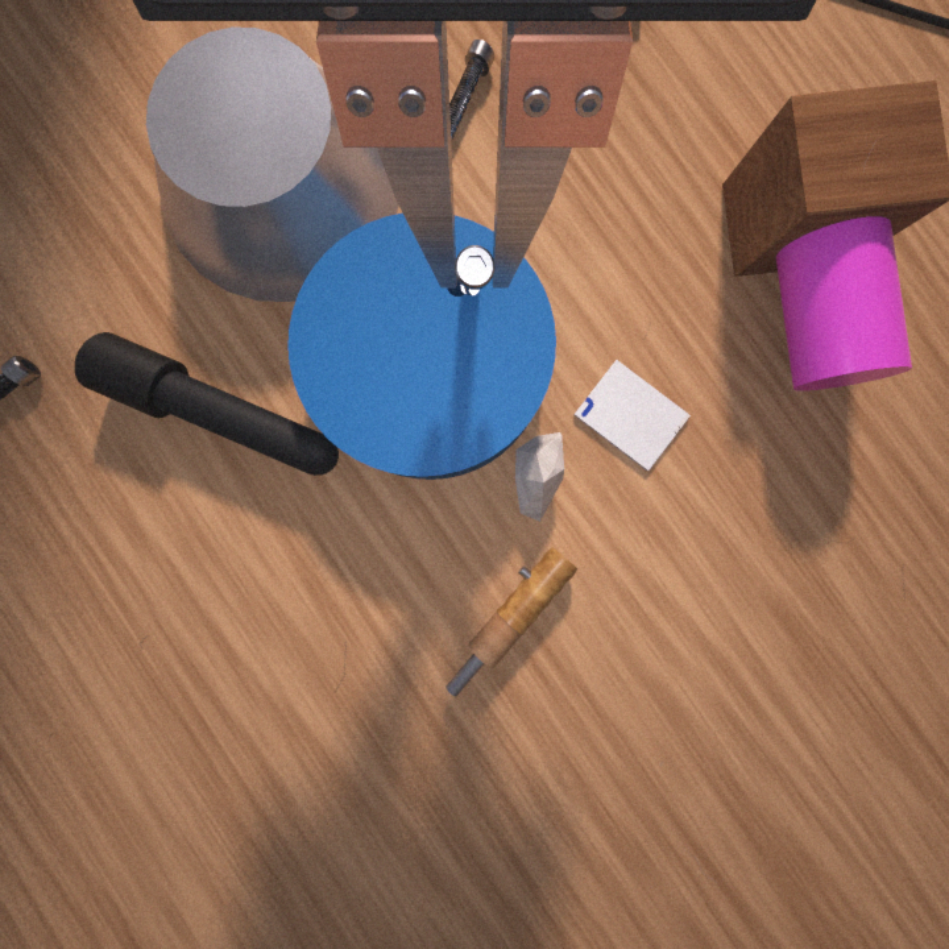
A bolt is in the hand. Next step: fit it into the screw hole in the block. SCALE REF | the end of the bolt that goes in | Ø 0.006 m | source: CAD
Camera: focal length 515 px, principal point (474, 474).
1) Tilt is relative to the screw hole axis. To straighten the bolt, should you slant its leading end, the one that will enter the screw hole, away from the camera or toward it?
toward
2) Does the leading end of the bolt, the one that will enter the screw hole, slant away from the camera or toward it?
away
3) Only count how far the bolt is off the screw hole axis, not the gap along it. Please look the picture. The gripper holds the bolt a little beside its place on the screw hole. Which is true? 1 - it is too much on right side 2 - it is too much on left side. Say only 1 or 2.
1
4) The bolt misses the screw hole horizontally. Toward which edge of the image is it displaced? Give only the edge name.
right
